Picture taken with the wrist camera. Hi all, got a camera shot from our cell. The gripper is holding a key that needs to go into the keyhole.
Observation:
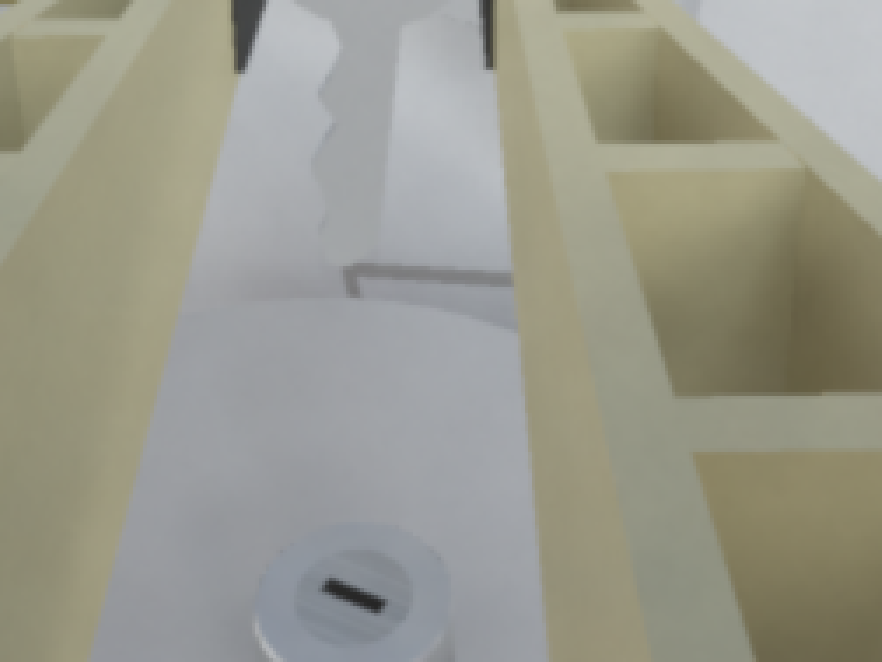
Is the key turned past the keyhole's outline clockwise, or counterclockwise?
counterclockwise
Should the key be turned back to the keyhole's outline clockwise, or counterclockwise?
clockwise
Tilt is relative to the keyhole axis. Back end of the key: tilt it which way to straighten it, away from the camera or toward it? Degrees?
Away from the camera, 3.6°
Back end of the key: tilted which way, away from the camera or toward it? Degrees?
Toward the camera, 3.6°
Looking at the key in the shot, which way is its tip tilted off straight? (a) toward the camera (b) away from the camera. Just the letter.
b
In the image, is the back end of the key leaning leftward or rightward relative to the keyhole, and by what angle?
Rightward, 6.3°
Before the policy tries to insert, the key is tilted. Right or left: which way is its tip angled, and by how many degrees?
Left, 6.3 degrees
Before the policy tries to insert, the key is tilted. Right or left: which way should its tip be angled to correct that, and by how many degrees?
Right, 6.3 degrees
